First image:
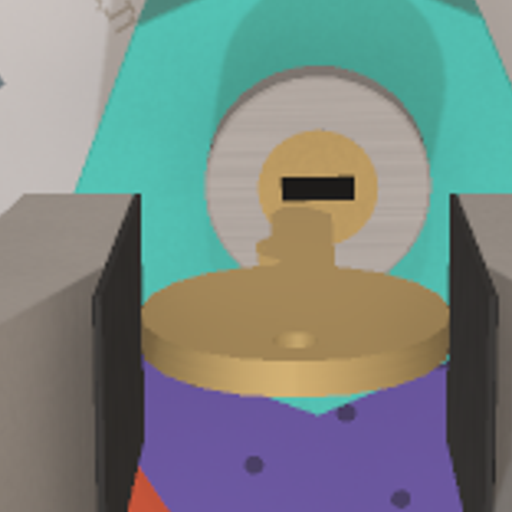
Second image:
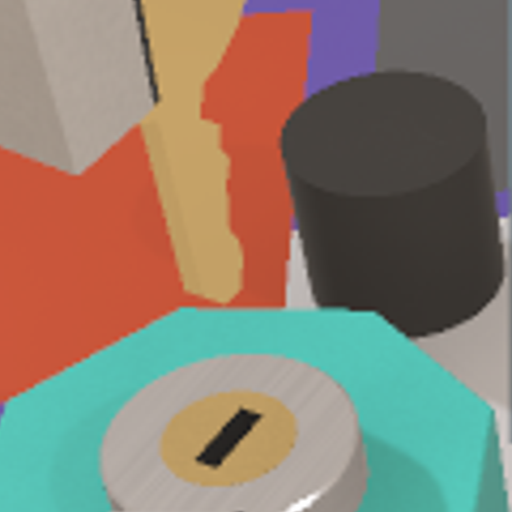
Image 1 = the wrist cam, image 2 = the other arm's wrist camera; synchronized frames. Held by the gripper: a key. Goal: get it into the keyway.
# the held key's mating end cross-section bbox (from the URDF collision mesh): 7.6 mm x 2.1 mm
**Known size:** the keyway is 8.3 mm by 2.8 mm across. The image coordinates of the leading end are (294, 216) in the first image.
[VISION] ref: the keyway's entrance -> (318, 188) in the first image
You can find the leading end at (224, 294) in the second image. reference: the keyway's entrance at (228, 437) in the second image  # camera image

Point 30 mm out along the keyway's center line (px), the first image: (321, 265)
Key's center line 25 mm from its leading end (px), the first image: (295, 287)
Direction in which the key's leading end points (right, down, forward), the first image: [0.00, -0.28, 0.96]
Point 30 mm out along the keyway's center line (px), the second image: (165, 199)
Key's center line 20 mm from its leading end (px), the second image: (181, 121)
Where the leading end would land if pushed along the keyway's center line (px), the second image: (257, 425)
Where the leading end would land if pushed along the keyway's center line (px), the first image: (294, 175)
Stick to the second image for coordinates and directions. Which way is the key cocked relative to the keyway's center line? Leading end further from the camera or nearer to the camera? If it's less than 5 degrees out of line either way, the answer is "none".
none
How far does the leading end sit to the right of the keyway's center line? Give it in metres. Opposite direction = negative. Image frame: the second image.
0.003
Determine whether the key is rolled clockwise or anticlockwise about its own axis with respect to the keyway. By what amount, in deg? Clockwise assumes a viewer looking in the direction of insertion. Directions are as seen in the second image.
1.3 degrees clockwise
